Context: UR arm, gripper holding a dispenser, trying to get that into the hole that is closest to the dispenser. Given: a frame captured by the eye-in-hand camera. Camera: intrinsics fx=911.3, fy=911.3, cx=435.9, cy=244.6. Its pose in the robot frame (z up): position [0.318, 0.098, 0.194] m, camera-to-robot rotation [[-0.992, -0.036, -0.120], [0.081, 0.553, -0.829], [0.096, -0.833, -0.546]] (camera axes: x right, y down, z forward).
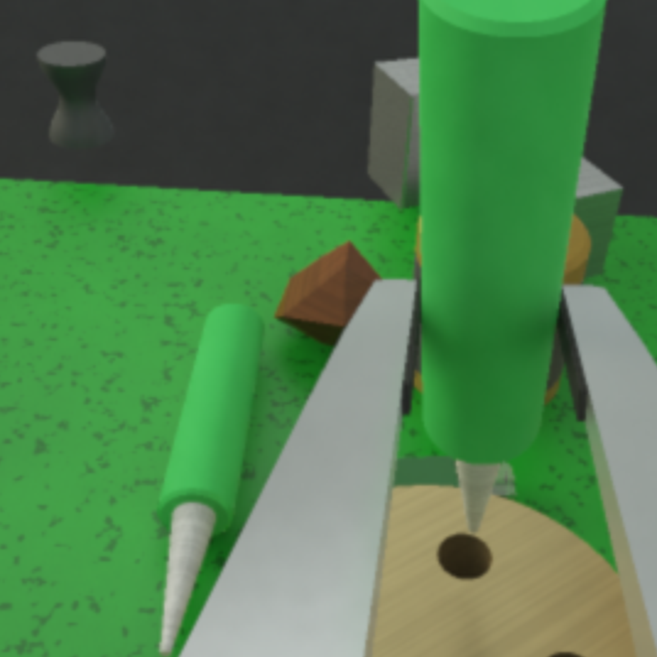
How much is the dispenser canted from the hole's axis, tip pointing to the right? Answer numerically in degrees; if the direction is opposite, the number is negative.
+3

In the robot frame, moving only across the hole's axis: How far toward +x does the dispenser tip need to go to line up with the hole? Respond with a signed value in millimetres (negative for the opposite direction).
-0.2

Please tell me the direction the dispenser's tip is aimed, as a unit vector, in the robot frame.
[-0.11, -0.20, -0.97]

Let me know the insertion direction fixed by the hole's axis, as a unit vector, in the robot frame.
[0.00, 0.00, -1.00]

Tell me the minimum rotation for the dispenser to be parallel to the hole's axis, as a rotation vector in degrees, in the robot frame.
[12, -6, 0]

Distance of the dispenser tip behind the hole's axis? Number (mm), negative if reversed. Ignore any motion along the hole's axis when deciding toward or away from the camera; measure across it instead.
-3.5

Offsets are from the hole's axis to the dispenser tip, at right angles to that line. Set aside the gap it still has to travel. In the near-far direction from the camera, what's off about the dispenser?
It's too near the camera.

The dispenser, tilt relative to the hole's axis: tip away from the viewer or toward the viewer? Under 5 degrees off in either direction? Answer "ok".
away

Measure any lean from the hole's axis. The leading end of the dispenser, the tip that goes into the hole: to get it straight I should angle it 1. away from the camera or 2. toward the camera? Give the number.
2
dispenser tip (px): (473, 528)
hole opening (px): (464, 556)
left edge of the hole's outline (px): (437, 550)
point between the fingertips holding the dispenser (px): (488, 293)
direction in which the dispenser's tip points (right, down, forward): [-0.01, 0.70, 0.71]
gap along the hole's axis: 12.7 mm
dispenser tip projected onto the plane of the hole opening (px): (465, 571)
